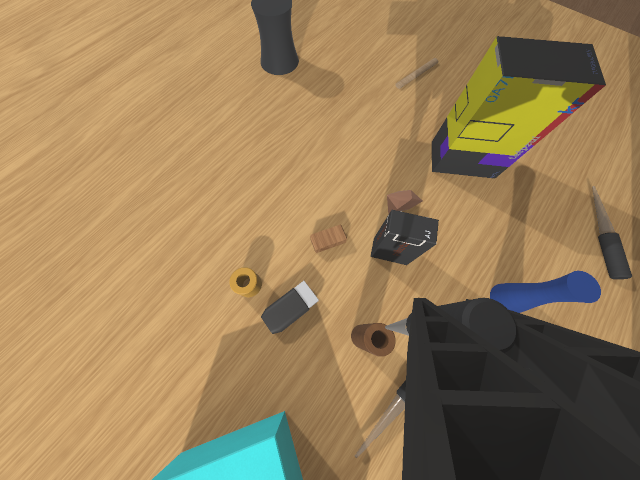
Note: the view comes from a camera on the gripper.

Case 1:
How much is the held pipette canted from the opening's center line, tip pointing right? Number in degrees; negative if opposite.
0

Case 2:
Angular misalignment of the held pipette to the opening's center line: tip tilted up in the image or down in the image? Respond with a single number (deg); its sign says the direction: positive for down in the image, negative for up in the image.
0

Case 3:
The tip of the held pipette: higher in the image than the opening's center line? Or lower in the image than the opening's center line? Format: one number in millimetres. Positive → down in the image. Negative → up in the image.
-6.3

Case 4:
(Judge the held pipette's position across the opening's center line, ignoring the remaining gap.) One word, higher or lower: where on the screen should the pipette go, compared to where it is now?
lower

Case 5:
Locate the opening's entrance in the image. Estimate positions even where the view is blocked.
(379, 339)

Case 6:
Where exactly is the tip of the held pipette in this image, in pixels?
(386, 327)

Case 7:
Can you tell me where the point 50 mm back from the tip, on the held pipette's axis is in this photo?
(424, 326)

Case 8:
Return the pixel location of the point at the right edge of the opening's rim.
(388, 339)

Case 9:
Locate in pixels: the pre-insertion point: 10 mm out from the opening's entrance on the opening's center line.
(384, 340)

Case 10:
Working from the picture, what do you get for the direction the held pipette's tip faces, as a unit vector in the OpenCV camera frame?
[0.00, 0.32, 0.95]

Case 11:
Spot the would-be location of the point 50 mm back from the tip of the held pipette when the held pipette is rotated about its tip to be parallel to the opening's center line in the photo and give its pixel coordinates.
(424, 326)

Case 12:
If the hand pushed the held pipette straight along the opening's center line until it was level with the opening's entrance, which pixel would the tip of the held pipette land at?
(383, 327)

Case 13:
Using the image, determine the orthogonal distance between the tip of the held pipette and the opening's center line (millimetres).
6.9 mm
